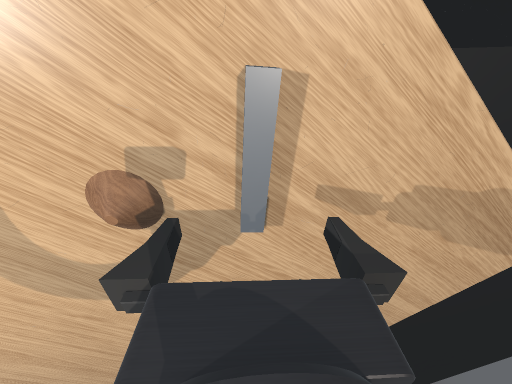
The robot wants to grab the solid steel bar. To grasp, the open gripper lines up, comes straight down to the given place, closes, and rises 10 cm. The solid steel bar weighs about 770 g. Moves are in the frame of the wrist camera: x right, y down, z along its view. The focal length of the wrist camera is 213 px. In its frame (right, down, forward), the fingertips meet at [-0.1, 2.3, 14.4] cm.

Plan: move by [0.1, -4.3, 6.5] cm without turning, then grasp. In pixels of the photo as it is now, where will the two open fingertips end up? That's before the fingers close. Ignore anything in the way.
[205, 171] and [305, 171]

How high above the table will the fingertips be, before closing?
2.2 cm

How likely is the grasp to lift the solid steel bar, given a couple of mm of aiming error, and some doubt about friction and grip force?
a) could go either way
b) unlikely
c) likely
a

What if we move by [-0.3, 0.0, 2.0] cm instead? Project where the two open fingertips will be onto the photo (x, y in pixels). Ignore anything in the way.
[186, 222] and [313, 221]

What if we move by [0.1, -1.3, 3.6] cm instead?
[197, 203] and [313, 203]

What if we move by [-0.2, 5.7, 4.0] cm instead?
[195, 286] and [308, 283]

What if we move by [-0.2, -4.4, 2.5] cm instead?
[189, 164] and [312, 165]

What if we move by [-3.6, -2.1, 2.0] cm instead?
[142, 195] and [271, 195]

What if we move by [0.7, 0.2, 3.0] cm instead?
[202, 222] and [321, 221]

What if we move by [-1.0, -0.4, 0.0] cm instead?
[165, 220] and [310, 218]
